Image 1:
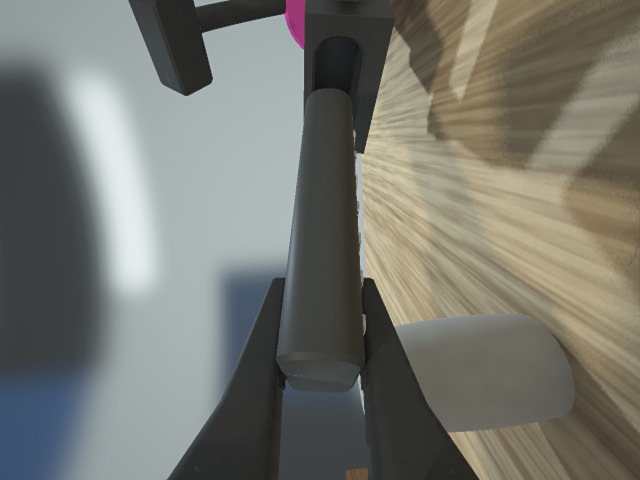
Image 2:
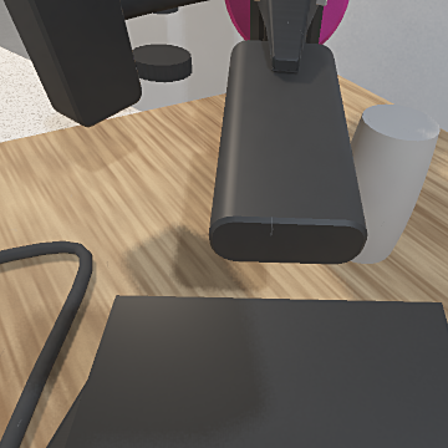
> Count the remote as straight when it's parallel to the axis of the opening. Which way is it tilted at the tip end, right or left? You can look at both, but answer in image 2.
right
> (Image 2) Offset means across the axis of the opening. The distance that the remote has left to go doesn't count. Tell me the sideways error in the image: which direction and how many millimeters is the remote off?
Right, 5 mm
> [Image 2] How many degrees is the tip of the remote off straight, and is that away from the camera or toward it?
2.0°, away from the camera
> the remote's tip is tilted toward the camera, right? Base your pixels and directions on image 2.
no
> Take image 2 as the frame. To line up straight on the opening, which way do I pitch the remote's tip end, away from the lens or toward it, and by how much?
Toward the lens, 2.0°
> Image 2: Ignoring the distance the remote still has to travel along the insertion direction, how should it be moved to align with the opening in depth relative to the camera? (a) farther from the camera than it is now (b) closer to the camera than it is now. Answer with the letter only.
a
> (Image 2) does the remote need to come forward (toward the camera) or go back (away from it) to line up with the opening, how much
back, 4 mm
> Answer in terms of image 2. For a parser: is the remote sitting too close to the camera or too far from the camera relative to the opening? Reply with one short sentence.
It is too close to the camera.
